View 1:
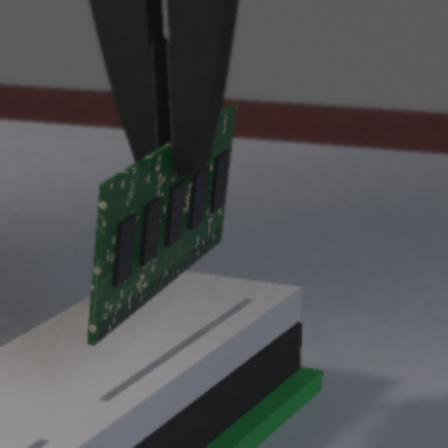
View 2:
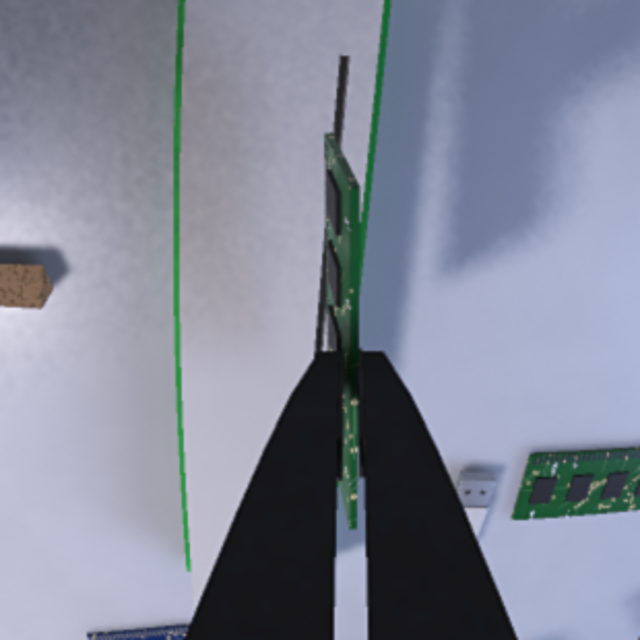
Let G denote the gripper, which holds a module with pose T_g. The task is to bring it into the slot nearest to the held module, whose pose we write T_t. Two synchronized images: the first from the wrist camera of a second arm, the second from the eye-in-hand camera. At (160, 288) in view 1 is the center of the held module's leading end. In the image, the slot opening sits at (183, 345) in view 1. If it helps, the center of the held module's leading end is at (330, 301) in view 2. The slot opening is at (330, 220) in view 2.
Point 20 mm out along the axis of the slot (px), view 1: (185, 255)
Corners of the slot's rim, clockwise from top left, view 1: (100, 398), (244, 299), (253, 300), (110, 399)
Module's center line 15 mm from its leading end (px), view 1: (167, 218)
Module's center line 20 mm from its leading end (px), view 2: (344, 352)
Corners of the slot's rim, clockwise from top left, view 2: (339, 59), (349, 60), (322, 356), (313, 356)
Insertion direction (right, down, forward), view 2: [-0.08, -0.38, 0.92]
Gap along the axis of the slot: 16.1 mm
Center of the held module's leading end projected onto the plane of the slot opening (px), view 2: (326, 268)
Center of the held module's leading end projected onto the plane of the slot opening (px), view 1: (158, 362)
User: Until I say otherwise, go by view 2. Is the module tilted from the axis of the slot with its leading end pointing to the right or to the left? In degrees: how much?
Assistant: 5° left
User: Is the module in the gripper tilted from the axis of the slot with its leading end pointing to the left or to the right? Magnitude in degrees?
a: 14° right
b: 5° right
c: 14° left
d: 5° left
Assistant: d
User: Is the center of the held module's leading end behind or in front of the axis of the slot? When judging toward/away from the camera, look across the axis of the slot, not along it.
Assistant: Behind
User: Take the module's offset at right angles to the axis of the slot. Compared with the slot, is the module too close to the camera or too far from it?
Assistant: Too far
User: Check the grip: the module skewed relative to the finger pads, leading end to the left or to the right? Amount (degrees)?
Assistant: 9° left
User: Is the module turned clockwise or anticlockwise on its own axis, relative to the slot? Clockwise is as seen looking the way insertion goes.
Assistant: Anticlockwise
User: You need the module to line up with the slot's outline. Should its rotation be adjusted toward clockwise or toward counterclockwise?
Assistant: It should be adjusted toward clockwise.
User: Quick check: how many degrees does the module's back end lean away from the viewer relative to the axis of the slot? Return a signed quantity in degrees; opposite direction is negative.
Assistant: 1
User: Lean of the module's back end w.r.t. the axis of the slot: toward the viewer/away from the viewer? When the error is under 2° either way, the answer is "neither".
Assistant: neither
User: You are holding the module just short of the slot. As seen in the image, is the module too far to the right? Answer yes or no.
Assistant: No
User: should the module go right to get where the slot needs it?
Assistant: yes
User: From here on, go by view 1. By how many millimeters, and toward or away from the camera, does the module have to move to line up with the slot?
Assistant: 11.1 mm away from the camera.
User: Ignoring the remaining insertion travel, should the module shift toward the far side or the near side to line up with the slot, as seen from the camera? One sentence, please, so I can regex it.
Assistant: It should shift toward the far side.
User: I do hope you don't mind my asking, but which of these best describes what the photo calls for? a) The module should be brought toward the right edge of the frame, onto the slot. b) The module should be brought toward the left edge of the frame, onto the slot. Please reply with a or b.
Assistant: a
